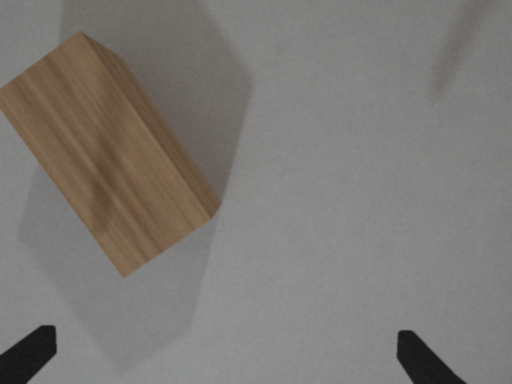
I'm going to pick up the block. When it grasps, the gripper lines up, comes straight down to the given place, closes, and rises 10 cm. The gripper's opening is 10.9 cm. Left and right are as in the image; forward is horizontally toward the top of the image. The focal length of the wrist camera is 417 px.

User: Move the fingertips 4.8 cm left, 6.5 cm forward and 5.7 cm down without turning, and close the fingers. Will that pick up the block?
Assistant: Yes

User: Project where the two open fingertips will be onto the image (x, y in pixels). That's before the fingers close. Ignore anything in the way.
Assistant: [3, 140] and [250, 142]

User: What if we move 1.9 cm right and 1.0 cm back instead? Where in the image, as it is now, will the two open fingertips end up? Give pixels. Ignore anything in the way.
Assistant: [115, 371] and [453, 376]
